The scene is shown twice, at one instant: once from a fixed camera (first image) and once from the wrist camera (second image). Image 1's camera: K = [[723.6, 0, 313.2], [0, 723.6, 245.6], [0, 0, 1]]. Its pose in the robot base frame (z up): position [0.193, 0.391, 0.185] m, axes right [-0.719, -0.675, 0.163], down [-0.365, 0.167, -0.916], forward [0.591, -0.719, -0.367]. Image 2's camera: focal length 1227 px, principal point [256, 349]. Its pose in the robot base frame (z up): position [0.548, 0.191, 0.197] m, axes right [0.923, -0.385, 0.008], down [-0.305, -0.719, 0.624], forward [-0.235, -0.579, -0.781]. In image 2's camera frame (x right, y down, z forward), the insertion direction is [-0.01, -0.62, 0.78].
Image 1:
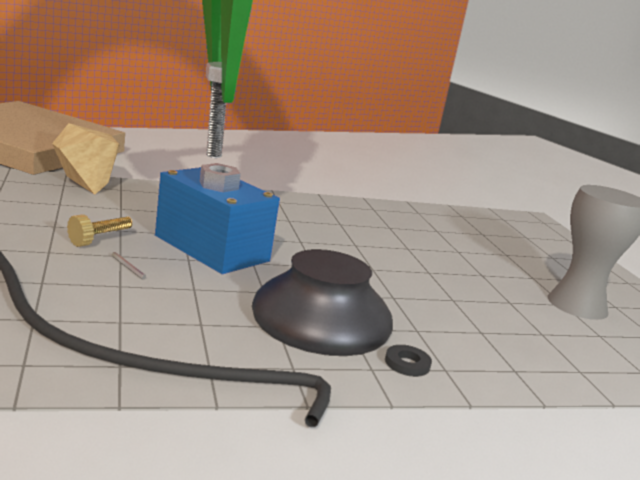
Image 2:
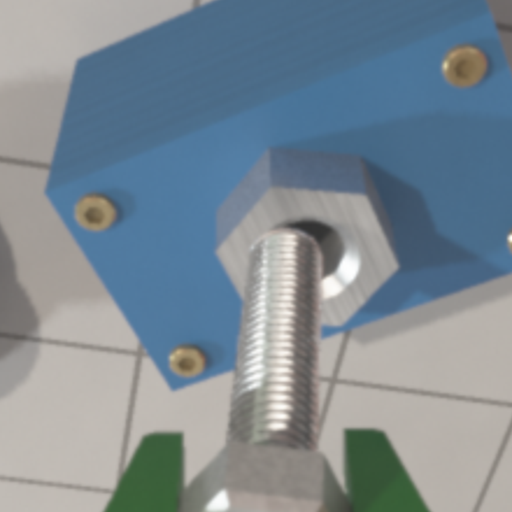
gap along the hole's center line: 10 mm
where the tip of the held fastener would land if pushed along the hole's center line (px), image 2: [283, 219]
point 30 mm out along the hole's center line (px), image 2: [317, 400]
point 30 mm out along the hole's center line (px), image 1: [226, 122]
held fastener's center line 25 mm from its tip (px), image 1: [217, 116]
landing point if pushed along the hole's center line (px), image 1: [212, 170]
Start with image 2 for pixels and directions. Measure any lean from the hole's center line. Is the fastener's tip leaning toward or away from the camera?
It's leaning away from the camera.
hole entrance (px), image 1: [221, 169]
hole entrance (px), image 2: [307, 259]
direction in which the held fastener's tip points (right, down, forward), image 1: [-0.14, 0.89, 0.44]
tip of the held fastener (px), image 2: [285, 259]
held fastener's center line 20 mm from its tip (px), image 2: [279, 347]
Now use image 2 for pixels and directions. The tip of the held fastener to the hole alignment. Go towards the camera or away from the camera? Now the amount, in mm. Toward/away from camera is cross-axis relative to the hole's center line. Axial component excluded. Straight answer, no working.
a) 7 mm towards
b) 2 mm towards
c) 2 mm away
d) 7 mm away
d
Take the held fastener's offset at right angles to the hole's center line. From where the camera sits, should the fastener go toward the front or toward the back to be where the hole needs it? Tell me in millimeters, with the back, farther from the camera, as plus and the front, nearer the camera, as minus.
+7 mm
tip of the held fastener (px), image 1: [214, 155]
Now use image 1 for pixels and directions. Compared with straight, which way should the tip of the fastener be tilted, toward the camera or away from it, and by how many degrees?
Toward the camera, 5°
